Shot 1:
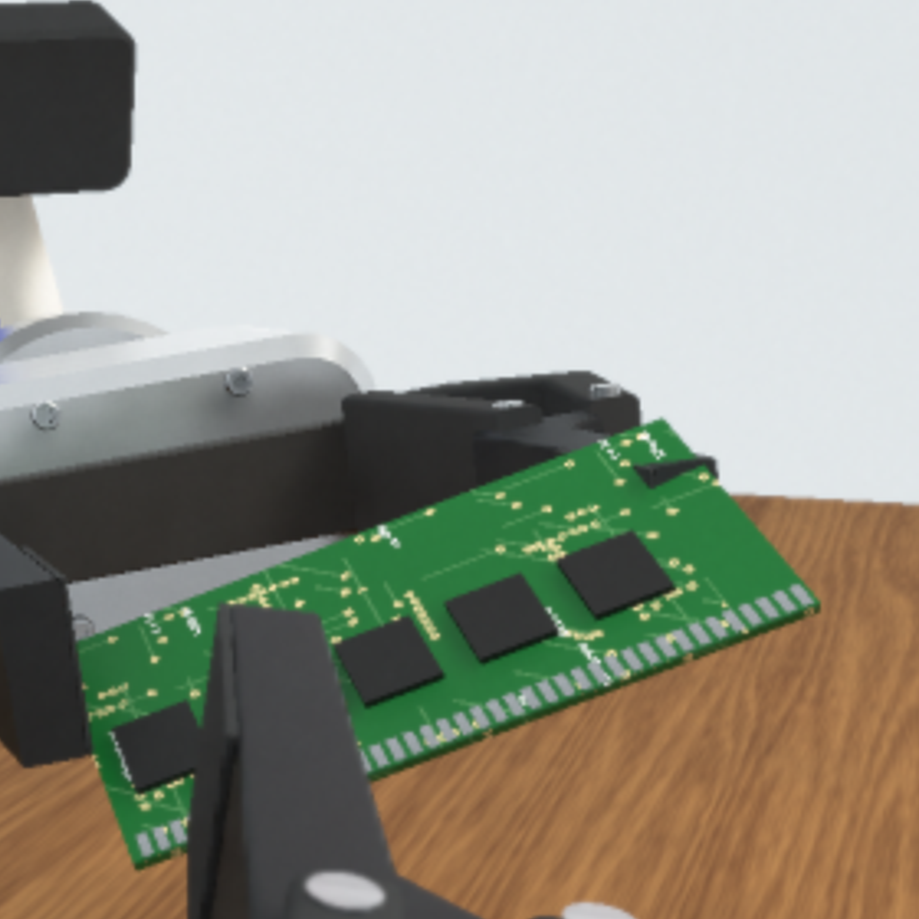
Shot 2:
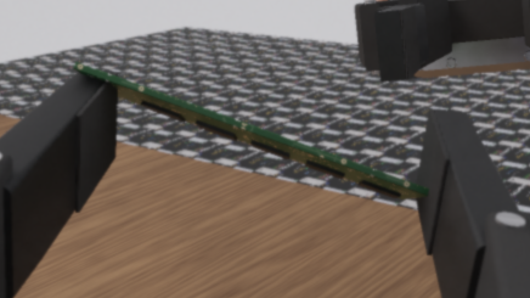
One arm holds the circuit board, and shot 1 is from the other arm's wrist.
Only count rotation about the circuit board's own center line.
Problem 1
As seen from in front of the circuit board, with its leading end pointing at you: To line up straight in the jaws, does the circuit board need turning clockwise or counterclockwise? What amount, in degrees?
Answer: Clockwise, 13°
